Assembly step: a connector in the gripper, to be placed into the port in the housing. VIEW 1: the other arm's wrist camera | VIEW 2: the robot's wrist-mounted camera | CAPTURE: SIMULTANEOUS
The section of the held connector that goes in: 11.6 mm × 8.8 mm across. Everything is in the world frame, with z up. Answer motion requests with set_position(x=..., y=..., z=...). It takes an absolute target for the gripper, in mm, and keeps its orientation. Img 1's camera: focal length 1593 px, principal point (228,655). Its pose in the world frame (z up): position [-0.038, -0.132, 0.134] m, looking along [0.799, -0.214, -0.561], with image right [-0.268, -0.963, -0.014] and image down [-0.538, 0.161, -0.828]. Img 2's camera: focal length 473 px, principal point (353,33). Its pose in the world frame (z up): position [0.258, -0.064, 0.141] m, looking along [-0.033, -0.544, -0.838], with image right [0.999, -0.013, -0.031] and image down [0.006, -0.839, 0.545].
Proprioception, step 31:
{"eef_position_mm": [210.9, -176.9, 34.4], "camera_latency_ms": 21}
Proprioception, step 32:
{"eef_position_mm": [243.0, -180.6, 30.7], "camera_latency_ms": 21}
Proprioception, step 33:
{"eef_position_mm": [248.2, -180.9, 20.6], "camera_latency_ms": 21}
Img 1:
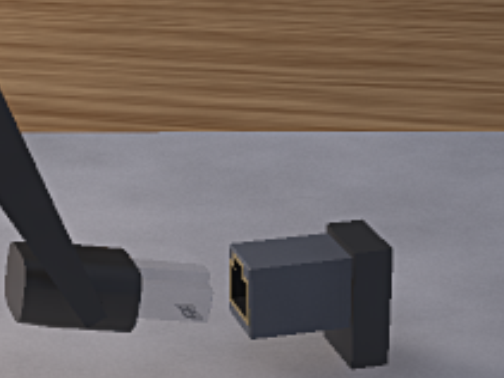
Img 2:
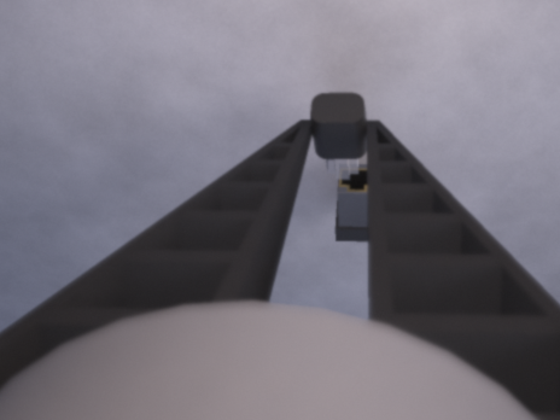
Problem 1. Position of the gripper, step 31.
[210.9, -176.9, 34.4]
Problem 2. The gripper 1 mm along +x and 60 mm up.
set_position(x=249.2, y=-180.9, z=80.6)
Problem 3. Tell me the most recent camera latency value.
21 ms
